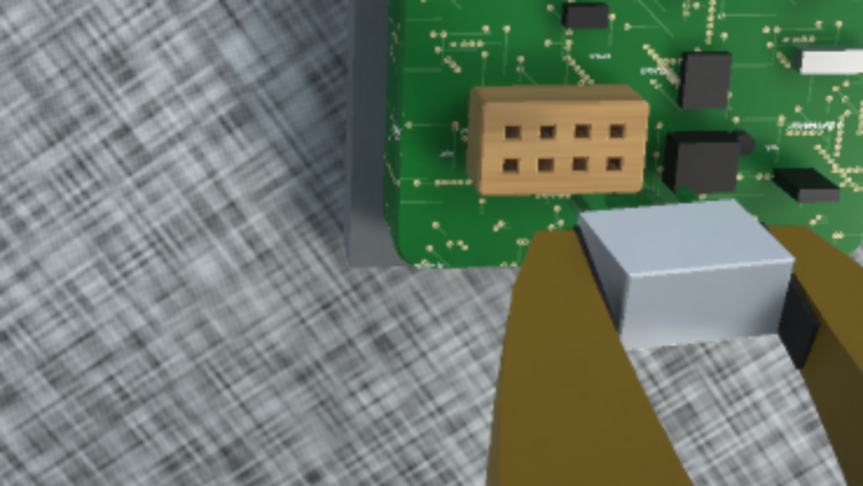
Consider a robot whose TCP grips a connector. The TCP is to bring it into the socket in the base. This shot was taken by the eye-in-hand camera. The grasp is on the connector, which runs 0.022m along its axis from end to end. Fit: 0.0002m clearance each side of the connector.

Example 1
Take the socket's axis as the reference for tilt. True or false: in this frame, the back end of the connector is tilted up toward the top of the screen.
False
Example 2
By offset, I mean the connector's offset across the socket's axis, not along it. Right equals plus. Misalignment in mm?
4.6 mm
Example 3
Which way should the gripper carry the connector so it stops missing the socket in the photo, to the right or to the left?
It should carry it to the left.
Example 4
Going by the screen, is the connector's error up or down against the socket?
The error is down on the screen.
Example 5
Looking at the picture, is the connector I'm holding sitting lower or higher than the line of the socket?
lower
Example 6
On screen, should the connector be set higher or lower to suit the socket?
higher
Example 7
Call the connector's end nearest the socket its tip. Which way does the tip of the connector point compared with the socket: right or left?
Left
